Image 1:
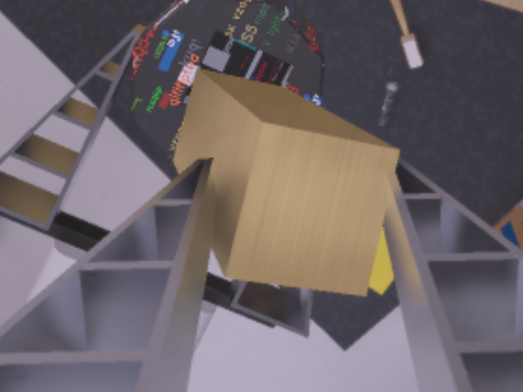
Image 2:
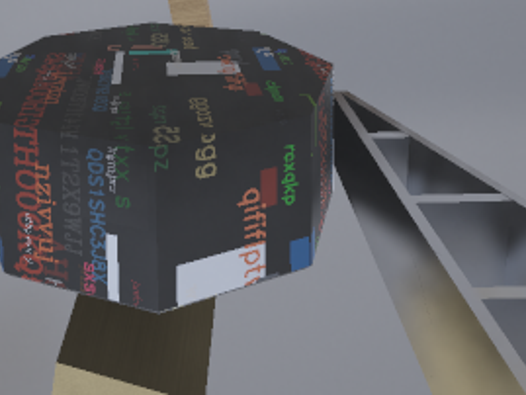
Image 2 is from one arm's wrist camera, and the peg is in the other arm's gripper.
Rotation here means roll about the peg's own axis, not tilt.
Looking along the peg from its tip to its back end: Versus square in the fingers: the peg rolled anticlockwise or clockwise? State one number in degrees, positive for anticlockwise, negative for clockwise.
+16
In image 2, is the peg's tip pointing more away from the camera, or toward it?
toward
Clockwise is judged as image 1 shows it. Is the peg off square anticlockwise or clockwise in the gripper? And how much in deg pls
clockwise, 16°
